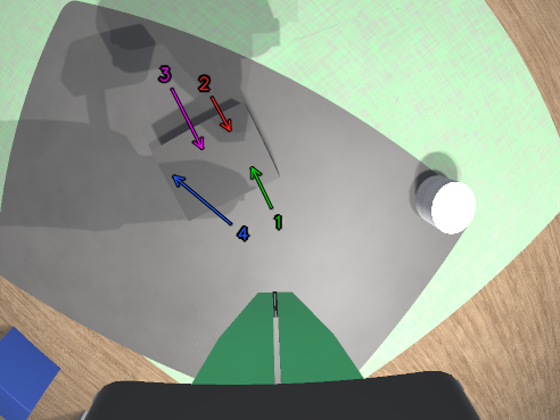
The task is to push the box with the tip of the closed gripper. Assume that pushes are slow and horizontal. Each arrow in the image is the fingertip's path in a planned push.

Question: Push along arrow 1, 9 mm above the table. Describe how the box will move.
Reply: It slides, and turns counterclockwise by about 10° (seen from above).
